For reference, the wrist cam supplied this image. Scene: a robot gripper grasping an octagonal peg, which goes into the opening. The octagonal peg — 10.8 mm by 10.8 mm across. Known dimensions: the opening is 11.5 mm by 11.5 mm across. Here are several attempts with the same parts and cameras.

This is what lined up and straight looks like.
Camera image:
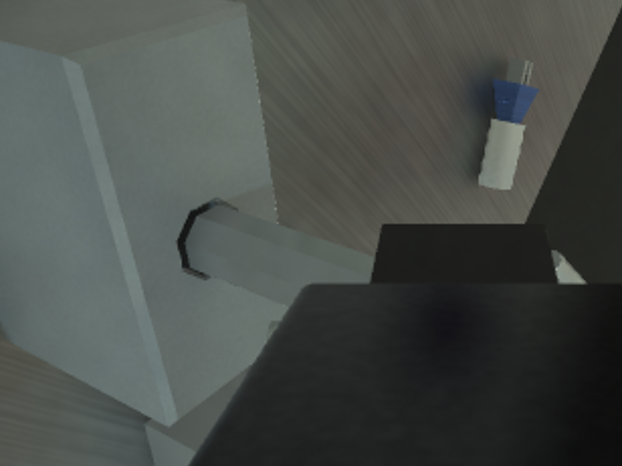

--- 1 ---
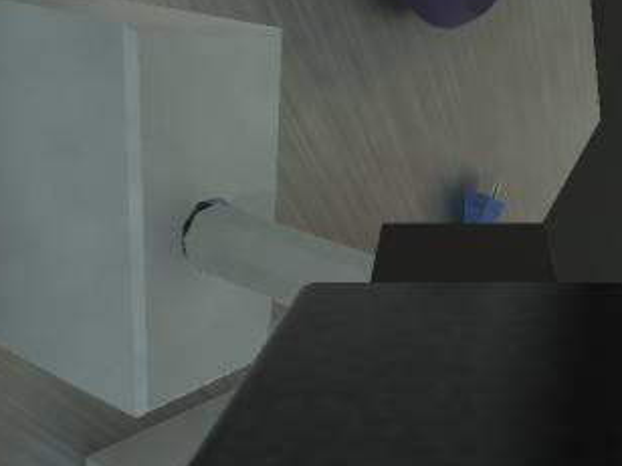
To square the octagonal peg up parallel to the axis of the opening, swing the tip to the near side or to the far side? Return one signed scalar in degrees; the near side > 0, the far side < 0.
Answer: 0.2
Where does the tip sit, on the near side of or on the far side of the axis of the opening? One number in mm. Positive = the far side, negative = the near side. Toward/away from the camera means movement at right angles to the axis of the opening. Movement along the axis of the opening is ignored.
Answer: -4.6

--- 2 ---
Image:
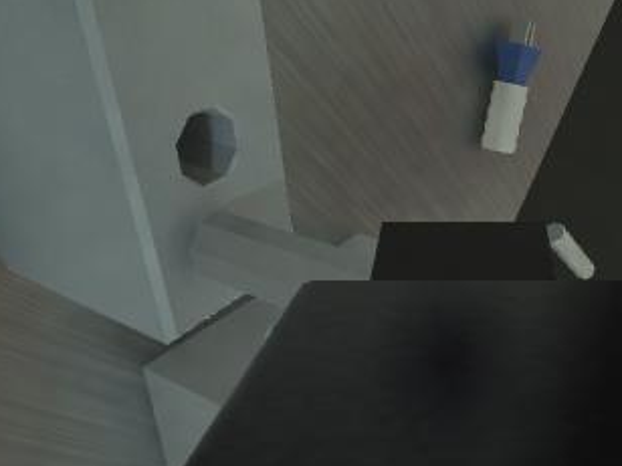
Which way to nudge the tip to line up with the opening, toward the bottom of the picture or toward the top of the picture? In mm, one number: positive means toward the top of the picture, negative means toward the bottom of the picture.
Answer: 14.4
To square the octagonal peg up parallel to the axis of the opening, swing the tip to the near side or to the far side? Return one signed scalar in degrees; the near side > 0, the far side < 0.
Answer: 1.8
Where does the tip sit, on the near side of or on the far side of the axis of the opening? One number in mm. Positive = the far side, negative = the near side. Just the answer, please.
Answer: 5.5

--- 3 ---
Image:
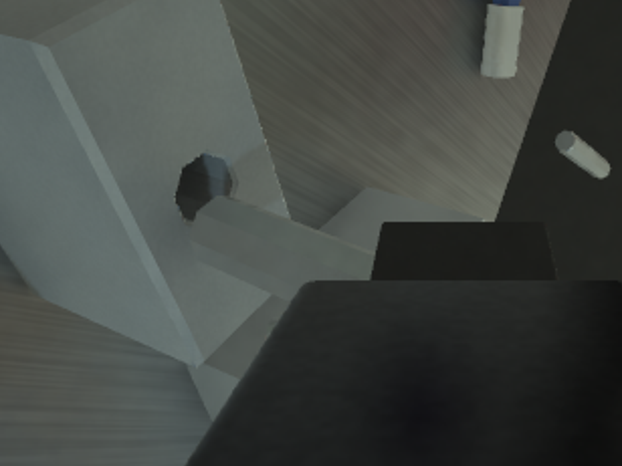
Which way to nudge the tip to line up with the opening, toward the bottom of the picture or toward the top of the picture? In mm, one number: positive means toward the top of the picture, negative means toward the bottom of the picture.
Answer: 5.4
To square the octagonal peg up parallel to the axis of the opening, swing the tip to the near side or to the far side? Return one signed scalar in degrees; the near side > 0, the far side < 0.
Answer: 1.3
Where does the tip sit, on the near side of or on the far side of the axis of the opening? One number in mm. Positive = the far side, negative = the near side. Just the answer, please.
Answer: -1.1

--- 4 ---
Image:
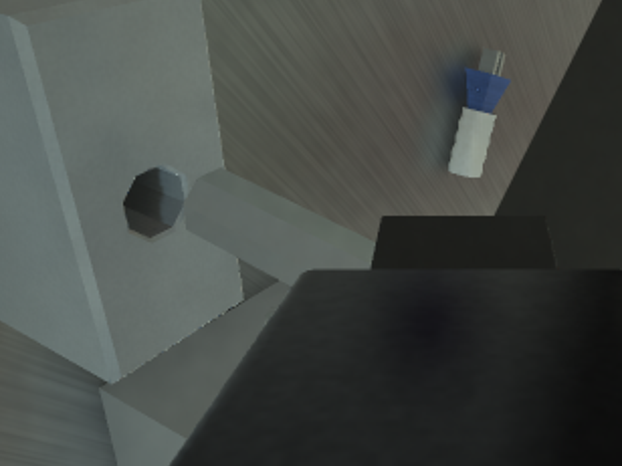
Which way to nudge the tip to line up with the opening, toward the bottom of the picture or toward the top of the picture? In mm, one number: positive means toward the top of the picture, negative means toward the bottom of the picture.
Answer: -3.2
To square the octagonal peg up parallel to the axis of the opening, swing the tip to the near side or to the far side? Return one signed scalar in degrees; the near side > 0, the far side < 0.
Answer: -3.0
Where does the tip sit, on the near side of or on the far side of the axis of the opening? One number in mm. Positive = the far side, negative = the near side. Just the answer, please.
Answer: -2.4

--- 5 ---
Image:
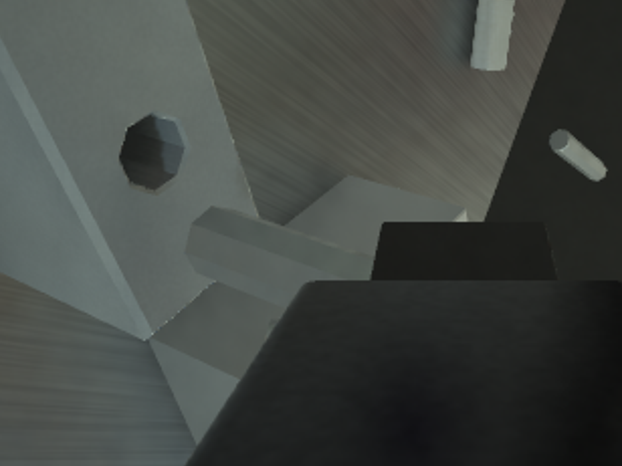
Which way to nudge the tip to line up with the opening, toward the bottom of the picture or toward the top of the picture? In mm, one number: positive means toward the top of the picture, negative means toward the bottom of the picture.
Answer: 10.1
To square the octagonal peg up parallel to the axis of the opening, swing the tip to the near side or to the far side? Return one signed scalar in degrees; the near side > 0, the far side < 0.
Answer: 0.0
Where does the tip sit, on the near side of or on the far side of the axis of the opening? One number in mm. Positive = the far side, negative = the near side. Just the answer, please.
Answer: 6.5

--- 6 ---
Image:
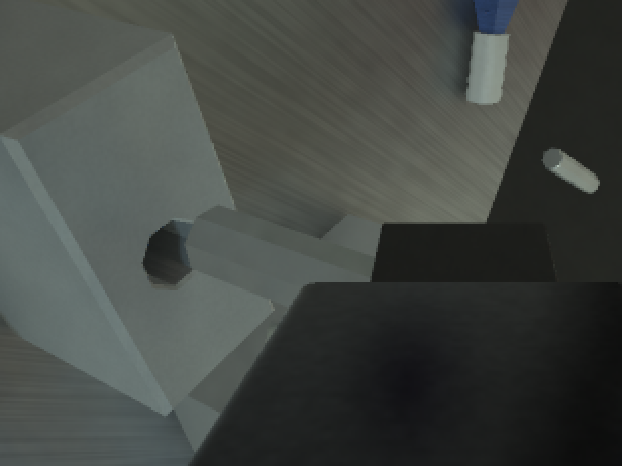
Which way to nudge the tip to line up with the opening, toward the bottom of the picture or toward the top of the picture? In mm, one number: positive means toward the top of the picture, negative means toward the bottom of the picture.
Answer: -4.5
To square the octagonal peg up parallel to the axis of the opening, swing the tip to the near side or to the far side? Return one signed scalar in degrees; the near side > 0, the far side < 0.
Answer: 0.9
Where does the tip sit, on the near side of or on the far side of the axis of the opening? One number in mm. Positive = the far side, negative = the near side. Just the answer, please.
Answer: -6.3

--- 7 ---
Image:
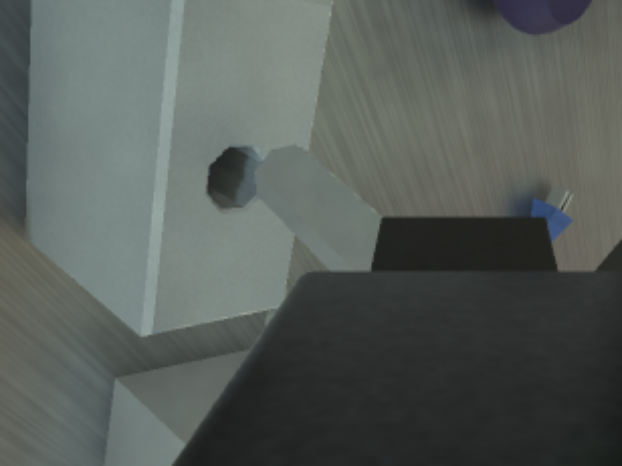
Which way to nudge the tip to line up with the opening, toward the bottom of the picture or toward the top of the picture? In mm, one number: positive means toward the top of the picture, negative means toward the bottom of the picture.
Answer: -4.5
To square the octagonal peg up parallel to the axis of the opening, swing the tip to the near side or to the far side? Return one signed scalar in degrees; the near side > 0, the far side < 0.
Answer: 6.5
